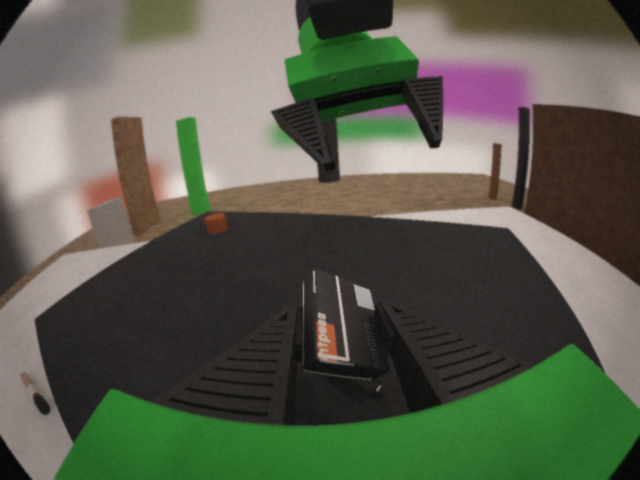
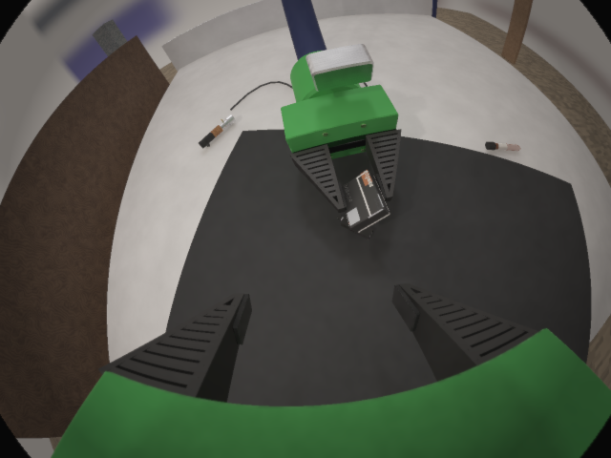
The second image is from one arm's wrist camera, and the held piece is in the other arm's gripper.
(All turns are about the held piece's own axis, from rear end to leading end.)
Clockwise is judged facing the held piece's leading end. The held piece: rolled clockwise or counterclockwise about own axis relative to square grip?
counterclockwise
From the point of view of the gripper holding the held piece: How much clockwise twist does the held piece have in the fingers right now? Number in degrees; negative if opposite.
30
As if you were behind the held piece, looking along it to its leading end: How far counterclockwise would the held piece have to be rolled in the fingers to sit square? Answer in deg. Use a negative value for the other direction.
30
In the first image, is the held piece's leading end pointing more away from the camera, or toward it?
away
